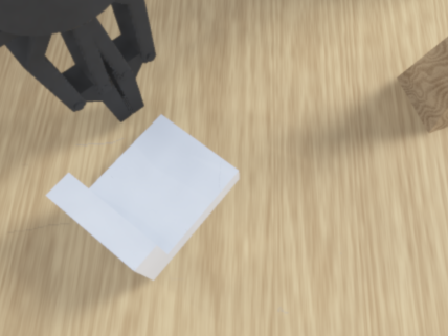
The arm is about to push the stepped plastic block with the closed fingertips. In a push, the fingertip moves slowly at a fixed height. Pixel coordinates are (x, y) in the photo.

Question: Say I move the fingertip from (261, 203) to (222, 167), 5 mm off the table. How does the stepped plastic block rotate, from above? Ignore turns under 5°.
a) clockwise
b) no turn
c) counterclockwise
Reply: c
